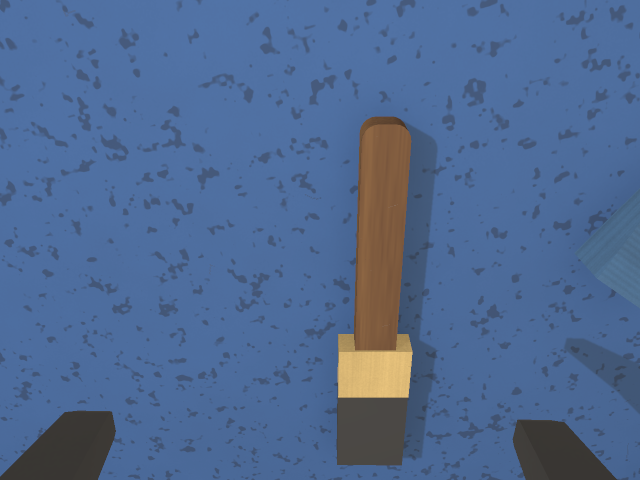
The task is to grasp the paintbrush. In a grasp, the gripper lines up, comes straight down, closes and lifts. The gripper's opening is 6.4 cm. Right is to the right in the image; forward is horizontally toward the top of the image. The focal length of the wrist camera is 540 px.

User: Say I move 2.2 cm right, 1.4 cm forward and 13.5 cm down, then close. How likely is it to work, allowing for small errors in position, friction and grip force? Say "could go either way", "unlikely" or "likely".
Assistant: could go either way

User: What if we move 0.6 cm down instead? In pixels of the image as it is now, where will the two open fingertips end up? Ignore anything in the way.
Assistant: [126, 393] and [503, 401]
